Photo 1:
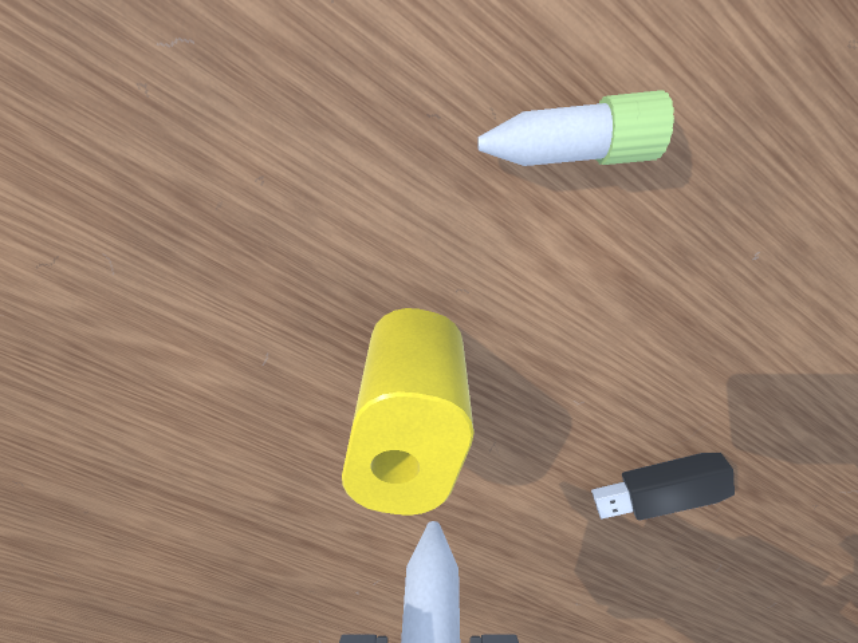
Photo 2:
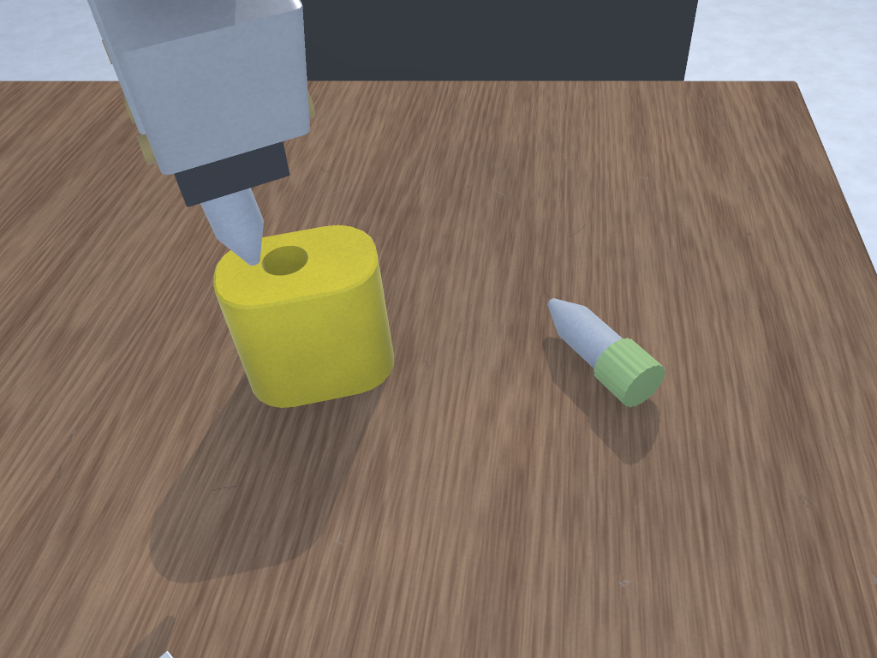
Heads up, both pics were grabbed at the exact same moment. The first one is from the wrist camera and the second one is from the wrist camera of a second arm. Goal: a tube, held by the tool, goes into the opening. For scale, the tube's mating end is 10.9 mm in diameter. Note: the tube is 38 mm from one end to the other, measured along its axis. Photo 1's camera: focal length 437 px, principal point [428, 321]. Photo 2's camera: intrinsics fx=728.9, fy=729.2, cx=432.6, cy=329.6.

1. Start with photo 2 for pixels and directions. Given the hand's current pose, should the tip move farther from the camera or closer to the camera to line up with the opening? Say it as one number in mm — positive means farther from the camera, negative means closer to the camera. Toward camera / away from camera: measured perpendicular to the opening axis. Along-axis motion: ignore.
10
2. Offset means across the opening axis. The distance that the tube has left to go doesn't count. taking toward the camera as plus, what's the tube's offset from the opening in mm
+10 mm
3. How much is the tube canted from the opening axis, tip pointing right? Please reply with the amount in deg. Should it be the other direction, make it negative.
5
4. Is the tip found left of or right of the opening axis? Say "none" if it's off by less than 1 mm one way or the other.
Left
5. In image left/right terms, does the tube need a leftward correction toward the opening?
No
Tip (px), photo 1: [433, 524]
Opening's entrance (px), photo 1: [395, 467]
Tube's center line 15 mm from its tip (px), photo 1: [431, 596]
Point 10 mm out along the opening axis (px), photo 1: [392, 504]
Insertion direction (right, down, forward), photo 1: [0.00, -0.51, 0.86]
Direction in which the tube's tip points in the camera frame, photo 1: [0.03, -0.58, 0.81]
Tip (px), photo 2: [254, 261]
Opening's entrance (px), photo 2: [285, 260]
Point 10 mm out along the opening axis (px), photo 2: [276, 228]
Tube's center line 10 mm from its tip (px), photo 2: [239, 227]
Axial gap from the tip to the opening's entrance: 9 mm
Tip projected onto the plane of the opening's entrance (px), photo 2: [263, 292]
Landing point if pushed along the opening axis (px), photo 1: [433, 489]
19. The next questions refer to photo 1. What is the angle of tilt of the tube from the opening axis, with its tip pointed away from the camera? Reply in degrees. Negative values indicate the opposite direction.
-5
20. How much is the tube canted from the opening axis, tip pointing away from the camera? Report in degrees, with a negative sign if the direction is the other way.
-5
